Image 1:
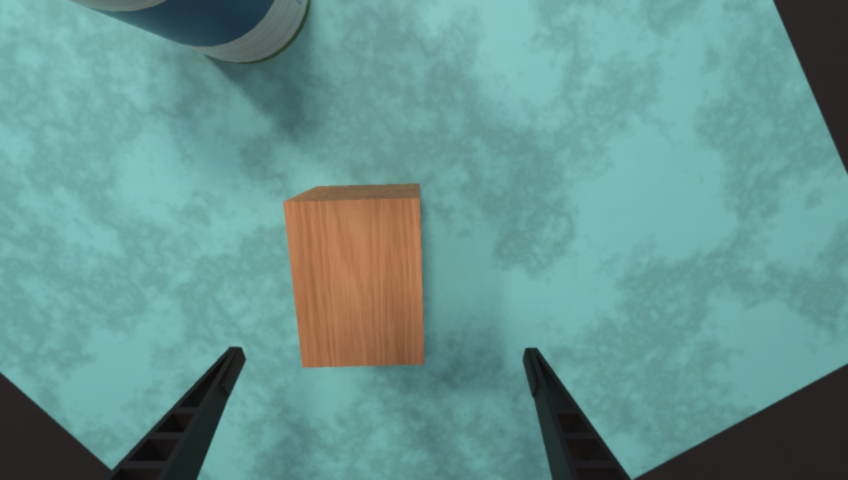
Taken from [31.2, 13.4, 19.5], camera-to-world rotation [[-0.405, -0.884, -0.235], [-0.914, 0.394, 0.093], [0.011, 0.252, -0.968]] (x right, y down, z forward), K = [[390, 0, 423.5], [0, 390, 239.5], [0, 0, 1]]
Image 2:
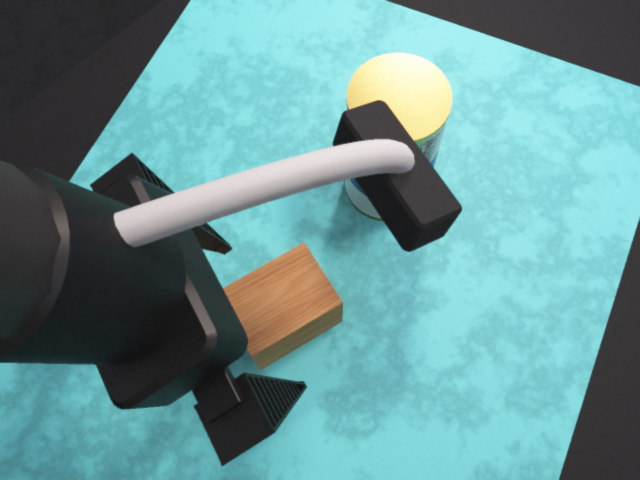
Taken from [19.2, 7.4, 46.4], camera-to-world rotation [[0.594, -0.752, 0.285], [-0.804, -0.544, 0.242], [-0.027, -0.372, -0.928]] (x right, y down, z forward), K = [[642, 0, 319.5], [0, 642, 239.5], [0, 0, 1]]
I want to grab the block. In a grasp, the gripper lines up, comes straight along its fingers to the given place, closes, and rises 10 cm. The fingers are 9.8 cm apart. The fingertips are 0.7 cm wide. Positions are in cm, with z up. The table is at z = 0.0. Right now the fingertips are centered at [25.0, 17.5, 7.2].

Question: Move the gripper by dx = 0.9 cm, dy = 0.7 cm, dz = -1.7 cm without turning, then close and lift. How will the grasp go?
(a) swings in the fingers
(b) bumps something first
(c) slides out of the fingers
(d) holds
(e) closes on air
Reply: e

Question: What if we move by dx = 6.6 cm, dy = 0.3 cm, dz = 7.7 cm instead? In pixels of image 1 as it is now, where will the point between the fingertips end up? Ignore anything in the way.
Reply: [78, 253]

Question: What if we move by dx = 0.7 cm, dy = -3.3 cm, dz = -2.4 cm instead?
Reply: [457, 275]

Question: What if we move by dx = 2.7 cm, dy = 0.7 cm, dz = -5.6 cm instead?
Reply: [356, 250]

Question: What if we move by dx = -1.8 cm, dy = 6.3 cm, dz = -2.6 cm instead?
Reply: [277, 406]
